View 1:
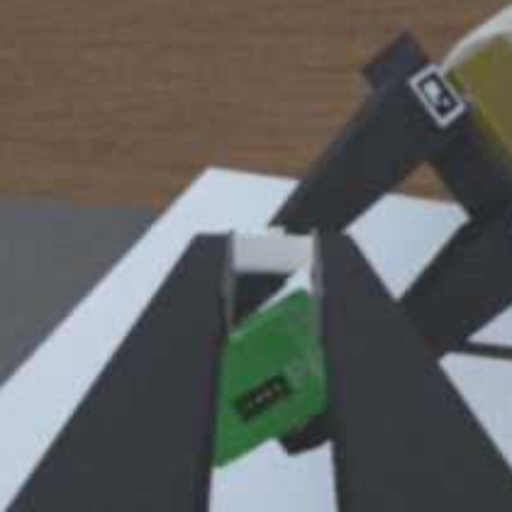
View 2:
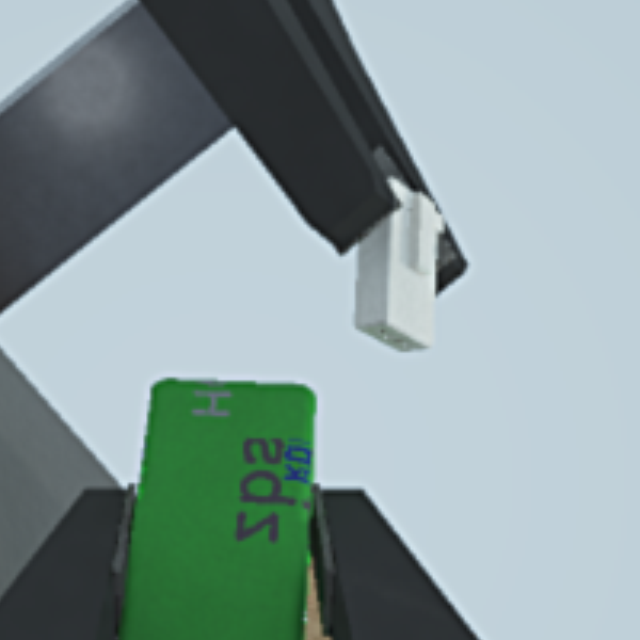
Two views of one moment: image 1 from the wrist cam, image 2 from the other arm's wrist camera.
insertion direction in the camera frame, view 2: [-0.09, 0.91, -0.41]
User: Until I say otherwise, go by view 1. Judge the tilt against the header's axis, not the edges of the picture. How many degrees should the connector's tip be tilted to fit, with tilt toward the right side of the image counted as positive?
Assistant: 13.1°
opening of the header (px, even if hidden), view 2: (217, 419)
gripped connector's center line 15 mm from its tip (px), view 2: (399, 215)
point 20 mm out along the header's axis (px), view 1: (243, 427)
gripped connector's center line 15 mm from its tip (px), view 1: (272, 251)
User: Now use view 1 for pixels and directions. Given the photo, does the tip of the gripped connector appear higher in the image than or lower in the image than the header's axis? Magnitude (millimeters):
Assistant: higher, 25.7 mm
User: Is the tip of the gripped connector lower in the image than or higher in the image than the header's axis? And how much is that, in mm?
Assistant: higher, 25.7 mm
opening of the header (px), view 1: (262, 398)
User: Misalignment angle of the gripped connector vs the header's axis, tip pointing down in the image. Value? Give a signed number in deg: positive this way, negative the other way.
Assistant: 8.5
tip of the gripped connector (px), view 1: (265, 259)
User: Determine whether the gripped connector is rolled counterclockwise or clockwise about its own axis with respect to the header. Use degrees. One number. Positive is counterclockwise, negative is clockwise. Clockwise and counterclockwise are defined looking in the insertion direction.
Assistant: -33.2
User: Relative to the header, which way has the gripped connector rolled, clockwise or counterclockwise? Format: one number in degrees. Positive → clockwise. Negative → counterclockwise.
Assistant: 33.2
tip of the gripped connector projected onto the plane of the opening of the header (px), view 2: (393, 366)
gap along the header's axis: 3.7 mm
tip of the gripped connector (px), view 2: (393, 339)
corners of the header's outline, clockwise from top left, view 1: (230, 402), (281, 370), (295, 394), (244, 425)
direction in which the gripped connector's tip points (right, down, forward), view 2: [-0.07, 0.99, -0.15]
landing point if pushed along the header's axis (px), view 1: (268, 258)
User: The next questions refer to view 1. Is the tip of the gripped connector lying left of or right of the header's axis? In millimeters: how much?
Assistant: right, 1.0 mm
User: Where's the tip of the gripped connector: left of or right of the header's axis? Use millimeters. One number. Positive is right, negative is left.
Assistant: 1.0
